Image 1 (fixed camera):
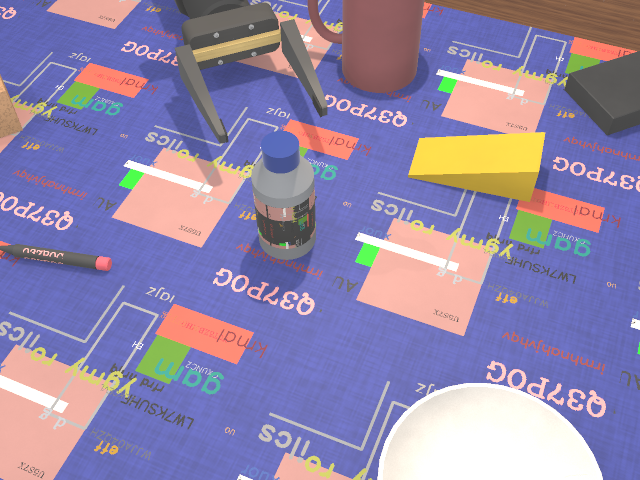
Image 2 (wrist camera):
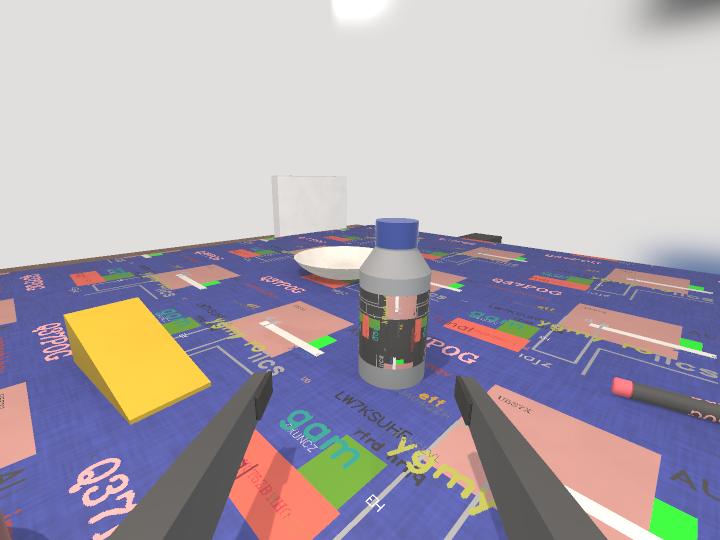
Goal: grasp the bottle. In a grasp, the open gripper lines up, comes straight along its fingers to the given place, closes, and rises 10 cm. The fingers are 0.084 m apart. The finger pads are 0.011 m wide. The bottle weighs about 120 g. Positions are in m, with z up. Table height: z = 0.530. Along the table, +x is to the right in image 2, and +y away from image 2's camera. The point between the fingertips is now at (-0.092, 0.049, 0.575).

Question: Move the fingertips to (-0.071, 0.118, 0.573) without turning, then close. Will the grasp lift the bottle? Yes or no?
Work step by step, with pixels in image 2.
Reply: Open fingertips: (329, 323) and (458, 326)
Their height above the table: 0.043 m
Way in: clear.
The fingers overlap it by 0.008 m from their tips.
They meet a corner or a slope.
That's too steep for friction to hold.
Answer: No

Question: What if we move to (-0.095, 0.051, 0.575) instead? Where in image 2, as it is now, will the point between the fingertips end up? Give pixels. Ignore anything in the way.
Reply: (356, 380)

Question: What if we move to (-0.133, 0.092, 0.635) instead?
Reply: (288, 237)
